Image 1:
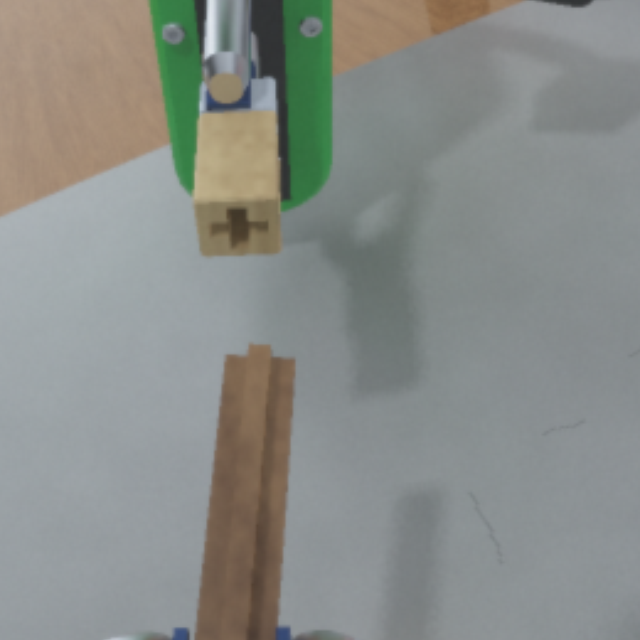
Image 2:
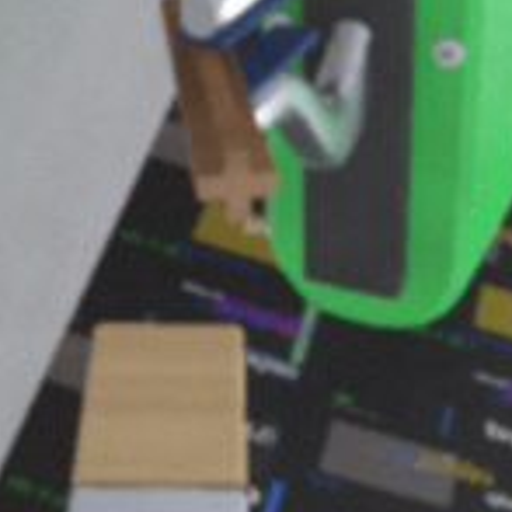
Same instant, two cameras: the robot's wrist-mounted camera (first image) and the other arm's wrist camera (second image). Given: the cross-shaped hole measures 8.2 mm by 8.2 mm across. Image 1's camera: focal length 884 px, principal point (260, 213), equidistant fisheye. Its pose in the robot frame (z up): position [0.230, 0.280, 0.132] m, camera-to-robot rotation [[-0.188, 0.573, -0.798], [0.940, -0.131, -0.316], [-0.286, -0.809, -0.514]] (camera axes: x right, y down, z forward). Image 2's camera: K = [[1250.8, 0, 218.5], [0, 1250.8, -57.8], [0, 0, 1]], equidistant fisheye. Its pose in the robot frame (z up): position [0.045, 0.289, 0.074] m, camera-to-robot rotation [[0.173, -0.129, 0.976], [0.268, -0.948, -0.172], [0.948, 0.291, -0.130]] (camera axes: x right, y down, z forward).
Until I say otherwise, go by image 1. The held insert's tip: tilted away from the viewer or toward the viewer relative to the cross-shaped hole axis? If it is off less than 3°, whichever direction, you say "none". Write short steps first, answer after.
If it were straight, the held insert would be seen about 55° from end-on
It's seen about 61° from end-on
Its tail end leans 61 - 55 = 6° away from the viewer, so its tip points toward the viewer
So: toward
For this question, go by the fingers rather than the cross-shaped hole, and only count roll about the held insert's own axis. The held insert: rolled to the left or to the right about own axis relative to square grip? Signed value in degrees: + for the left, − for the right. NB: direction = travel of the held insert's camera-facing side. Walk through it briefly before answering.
Across its tip, its midline runs from (226, 359) to (295, 363)
Square in the fingers, that would run from (226, 359) to (295, 363)
So it's rolled about 0°
So: 0
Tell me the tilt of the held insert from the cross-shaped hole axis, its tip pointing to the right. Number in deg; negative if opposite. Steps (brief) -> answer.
Tip at (260, 361)
30 mm back along its center line: (237, 622)
If it were straight, that would be at (263, 615)
The difference has a component of 25.3 px to the left
At about 10.37 px/mm, that's 25.3 / 10.37 = 2.4 mm
Its tail end leans asin(2.4 / 30) = 5° that way, so its tip points to the right
So: 5
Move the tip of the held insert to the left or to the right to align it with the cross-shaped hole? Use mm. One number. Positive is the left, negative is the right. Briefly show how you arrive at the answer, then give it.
Tip at (260, 361), cross-shaped hole at (238, 229)
Gap along the axis ≈ 26.5 mm
Pushed straight in, it lands at (259, 198)
Its miss has a component of 20.6 px to the right
Scale that way ≈ 7.37 px/mm
Offset = 20.6 / 7.37 = 2.8 mm
So: 2.8
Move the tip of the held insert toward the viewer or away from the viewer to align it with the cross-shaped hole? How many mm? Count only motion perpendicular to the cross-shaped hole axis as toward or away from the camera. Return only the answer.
6.0 mm away
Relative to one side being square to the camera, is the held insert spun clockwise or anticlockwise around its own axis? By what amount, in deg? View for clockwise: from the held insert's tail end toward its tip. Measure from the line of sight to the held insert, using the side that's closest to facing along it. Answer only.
4° anticlockwise
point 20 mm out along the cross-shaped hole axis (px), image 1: (237, 346)
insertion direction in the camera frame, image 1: [-0.01, -0.71, 0.70]
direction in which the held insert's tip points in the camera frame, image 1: [0.08, -0.78, 0.62]
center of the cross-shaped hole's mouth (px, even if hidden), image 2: (169, 379)
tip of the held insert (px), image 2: (237, 186)
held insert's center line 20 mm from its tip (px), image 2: (217, 113)
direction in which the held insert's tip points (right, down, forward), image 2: [0.10, 0.23, -0.97]
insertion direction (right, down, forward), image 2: [0.00, 0.32, -0.95]
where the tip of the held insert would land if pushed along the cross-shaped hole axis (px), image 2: (242, 348)
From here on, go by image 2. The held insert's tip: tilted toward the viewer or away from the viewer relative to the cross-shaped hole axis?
toward
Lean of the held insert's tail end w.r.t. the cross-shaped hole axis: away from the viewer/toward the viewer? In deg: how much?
5° away
